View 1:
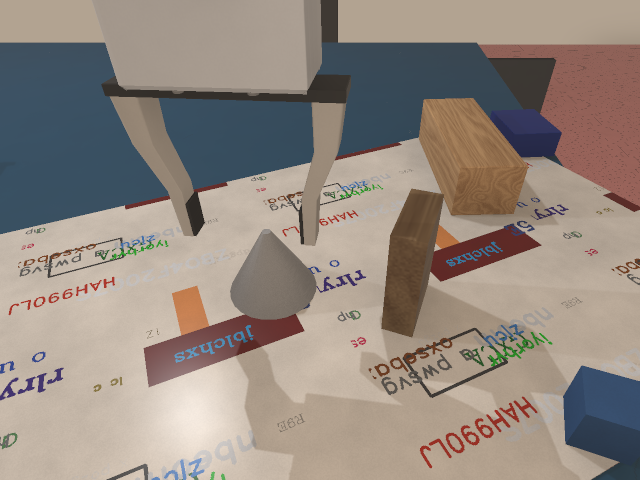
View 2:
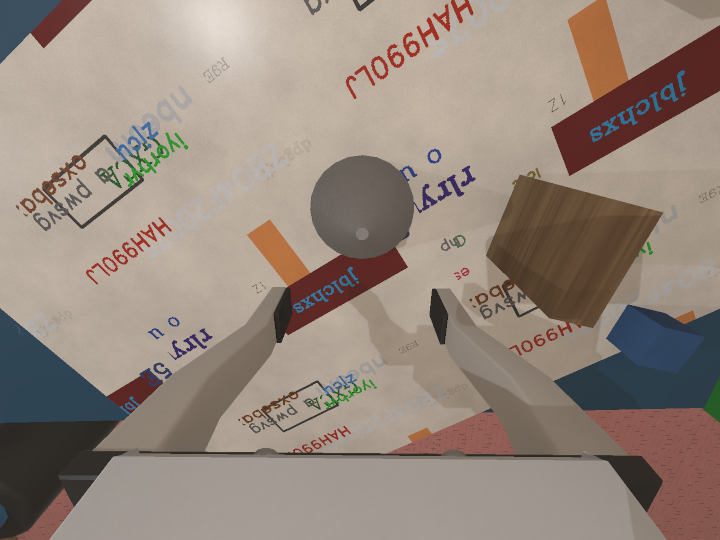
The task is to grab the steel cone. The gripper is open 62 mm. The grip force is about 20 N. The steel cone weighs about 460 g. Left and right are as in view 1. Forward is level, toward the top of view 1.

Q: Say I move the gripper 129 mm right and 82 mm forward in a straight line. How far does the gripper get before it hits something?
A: About 67 mm
